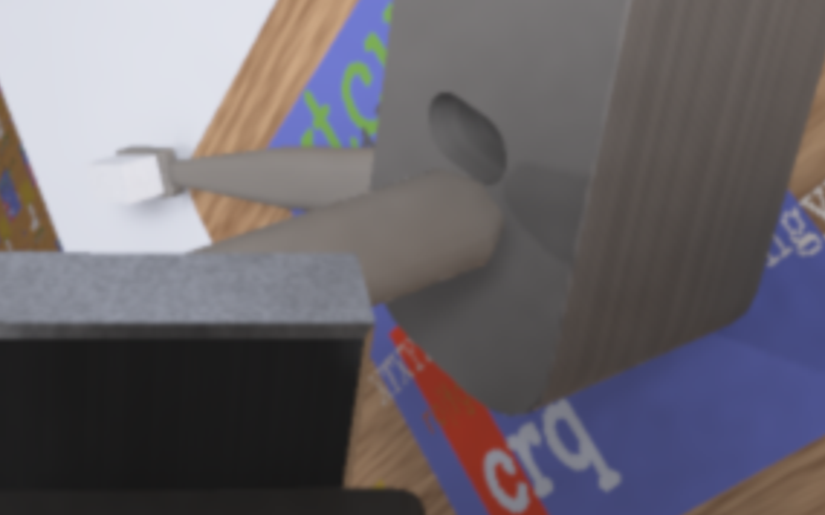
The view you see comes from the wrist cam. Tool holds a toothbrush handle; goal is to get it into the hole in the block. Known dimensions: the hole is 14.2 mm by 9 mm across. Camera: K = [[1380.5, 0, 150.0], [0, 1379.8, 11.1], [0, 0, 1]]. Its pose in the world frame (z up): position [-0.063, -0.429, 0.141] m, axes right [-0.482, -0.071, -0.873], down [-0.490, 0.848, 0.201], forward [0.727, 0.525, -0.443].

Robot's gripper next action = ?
Turn the toothbrush handle 24 deg counterclockwise, as seen from its rear end. Move the toothbrush handle 8.4 mm up in the image and 2.7 mm farther from the camera. Then slide it straight in.

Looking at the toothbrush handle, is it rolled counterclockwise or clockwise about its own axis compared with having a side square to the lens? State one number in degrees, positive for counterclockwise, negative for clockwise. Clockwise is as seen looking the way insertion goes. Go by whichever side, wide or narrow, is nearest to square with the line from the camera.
21

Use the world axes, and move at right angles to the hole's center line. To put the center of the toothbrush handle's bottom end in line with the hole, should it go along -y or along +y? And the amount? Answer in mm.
3.6 mm -y

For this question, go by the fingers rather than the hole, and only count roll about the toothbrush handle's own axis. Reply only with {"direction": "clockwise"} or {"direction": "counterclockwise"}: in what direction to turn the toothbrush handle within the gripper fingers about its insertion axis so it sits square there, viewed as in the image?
{"direction": "counterclockwise"}

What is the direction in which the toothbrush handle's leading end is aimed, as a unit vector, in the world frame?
[0.01, 0.00, -1.00]

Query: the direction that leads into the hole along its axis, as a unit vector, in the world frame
[0.00, 0.00, -1.00]
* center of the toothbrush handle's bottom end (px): (483, 207)
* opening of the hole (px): (466, 138)
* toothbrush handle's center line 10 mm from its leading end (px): (416, 231)
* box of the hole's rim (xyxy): [428, 92, 506, 184]
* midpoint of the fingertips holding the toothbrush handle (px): (94, 334)
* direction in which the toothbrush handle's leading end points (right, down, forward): [0.87, -0.21, 0.45]
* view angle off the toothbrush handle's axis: 52 deg
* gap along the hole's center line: 3.2 mm
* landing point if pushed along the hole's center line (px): (504, 200)
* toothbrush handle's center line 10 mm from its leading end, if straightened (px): (416, 230)
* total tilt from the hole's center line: 1 deg
